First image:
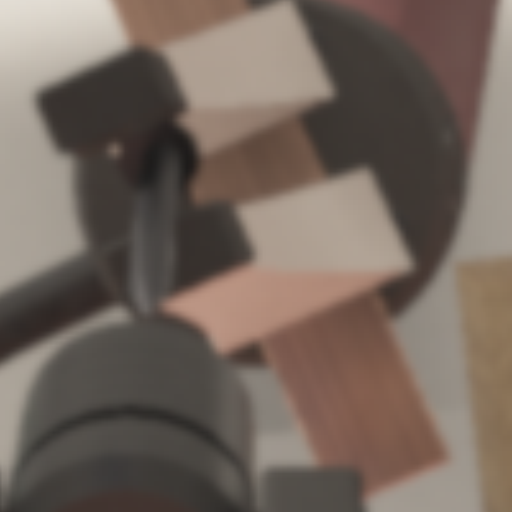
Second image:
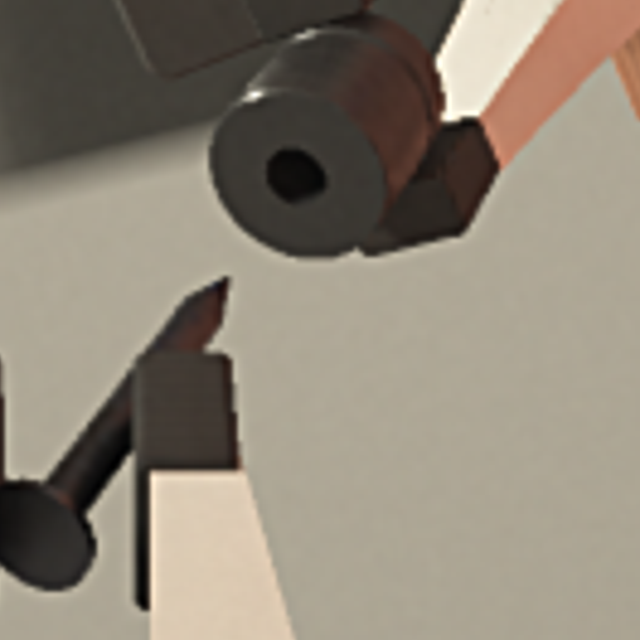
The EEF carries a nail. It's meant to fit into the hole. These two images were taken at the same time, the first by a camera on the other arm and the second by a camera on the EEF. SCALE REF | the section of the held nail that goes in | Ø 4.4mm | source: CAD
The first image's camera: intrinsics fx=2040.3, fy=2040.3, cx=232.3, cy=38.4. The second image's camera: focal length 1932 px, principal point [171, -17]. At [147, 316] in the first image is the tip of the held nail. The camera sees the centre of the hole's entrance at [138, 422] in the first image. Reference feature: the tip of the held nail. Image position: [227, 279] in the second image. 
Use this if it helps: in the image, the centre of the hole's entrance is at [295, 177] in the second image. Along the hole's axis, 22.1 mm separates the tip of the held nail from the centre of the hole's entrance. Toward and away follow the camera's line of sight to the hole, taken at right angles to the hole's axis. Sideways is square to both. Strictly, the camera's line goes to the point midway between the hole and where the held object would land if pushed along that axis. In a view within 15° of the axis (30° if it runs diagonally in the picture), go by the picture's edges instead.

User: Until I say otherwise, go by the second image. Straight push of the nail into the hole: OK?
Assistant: Yes. It's lined up and straight, so push it straight in.
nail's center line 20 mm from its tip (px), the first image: [154, 230]
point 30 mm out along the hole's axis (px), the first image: [150, 272]
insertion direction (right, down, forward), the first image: [0.00, 0.33, -0.94]
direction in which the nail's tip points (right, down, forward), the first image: [0.01, 0.33, -0.94]
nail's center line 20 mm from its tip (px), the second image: [143, 393]
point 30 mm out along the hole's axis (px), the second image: [187, 323]
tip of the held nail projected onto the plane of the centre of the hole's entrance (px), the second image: [303, 175]
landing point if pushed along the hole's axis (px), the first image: [138, 432]
